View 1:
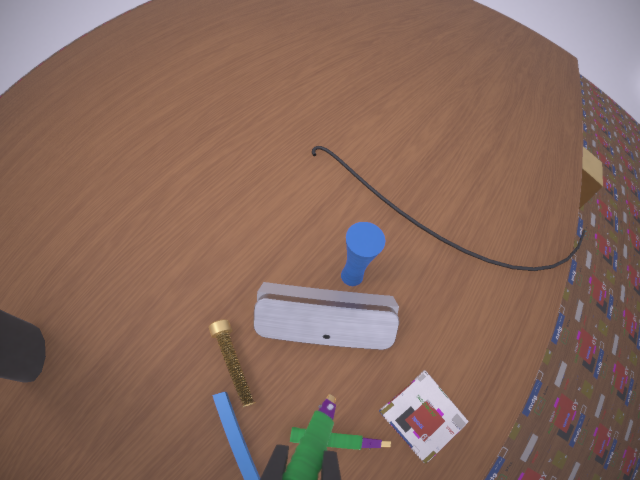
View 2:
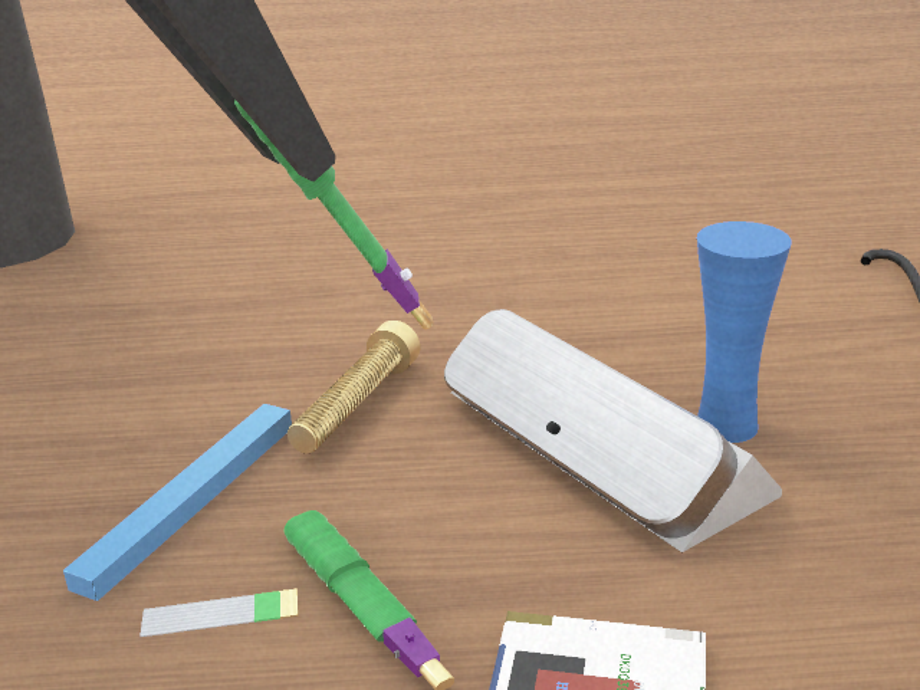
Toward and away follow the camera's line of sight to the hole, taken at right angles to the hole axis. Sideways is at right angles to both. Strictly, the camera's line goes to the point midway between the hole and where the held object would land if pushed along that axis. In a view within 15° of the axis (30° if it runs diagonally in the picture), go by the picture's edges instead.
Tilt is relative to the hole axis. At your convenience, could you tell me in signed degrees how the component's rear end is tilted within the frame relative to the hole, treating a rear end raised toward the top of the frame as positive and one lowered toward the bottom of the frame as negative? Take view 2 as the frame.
+9°
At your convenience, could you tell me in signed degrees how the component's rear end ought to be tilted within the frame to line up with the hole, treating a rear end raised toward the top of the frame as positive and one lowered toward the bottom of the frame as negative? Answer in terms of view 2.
-9°
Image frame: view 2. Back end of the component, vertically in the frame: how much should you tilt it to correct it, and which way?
9°, down
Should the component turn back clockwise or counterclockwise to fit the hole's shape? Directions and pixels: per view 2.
counterclockwise
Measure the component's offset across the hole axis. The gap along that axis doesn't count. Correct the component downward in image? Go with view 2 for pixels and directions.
No
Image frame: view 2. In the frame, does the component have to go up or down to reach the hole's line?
It has to go up in the frame.
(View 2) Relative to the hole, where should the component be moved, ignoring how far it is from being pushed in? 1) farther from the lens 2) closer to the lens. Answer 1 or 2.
1
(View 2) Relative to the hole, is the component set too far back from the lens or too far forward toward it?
Too far forward toward the lens, 4 mm.
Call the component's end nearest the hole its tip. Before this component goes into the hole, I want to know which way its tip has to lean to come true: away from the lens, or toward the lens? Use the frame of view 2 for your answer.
Away from the lens
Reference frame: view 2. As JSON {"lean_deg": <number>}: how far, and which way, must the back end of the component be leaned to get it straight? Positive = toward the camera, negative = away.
{"lean_deg": 12}
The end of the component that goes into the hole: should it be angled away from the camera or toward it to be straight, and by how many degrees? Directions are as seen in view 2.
Away from the camera, 12°
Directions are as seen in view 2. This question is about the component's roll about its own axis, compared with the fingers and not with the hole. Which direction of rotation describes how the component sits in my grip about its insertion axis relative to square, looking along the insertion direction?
Clockwise
